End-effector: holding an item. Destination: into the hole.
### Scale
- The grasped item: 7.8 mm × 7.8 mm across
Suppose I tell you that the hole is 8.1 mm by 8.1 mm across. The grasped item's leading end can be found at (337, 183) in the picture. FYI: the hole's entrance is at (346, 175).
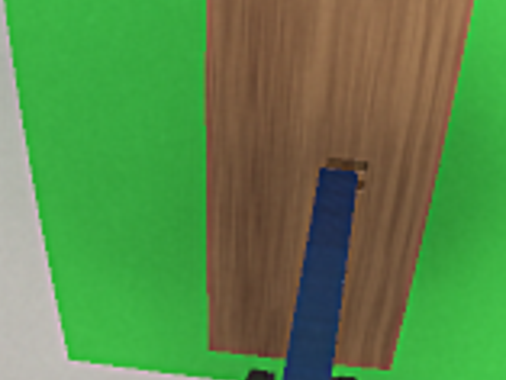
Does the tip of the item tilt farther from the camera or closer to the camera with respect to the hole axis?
closer

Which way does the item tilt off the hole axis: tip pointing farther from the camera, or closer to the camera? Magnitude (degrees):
2° closer

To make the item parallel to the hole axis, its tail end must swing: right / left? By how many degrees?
3° right

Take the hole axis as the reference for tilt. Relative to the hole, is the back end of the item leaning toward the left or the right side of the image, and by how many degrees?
Toward the left side, 3 degrees

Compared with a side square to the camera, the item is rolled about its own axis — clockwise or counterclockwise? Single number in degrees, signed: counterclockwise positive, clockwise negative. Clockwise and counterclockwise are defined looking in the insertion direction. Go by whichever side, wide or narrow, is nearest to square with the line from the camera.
2

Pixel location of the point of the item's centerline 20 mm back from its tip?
(326, 255)

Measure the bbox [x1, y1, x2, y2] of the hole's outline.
[325, 158, 367, 191]

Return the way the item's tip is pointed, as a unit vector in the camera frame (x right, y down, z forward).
[0.14, -0.69, 0.71]

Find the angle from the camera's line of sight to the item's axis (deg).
43

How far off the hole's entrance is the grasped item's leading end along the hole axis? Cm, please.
0.39 cm

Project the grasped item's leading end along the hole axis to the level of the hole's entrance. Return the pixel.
(338, 171)
